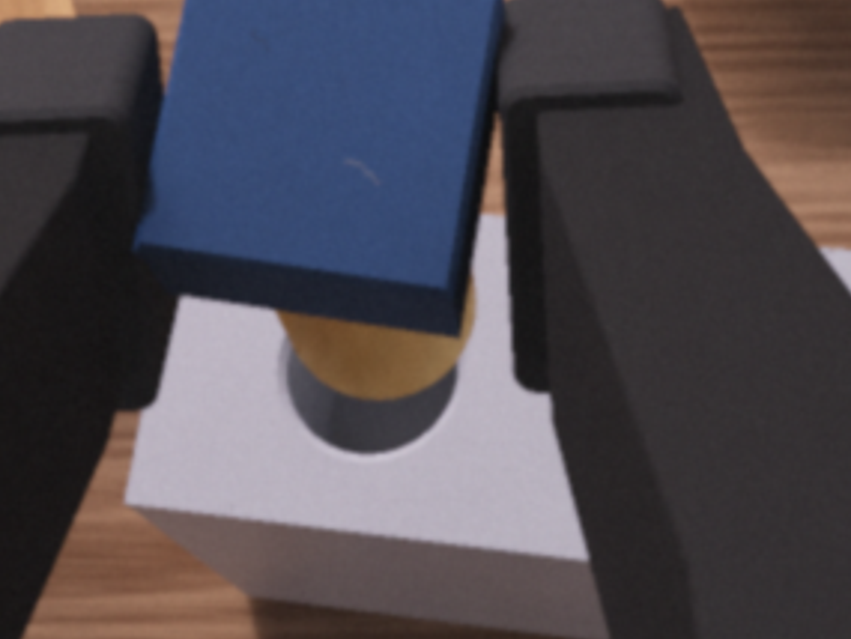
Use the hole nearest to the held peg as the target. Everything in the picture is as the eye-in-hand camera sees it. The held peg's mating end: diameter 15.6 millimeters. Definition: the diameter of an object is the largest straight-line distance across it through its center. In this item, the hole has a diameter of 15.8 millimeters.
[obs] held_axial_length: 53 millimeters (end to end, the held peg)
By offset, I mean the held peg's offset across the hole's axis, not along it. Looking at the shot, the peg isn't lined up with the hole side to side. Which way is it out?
Right

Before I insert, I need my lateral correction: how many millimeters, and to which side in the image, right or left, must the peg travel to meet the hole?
5.5 mm, left

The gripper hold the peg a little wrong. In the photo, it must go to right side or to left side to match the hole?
Left side

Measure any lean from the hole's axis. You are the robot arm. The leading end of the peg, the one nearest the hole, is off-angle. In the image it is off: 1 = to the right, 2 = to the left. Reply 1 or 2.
2

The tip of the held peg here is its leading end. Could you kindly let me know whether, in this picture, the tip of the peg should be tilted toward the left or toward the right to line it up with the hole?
The tip should be tilted toward the right.

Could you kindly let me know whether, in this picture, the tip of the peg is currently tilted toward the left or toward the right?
The tip is tilted toward the left.

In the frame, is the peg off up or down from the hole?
down

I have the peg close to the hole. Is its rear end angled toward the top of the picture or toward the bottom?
Bottom
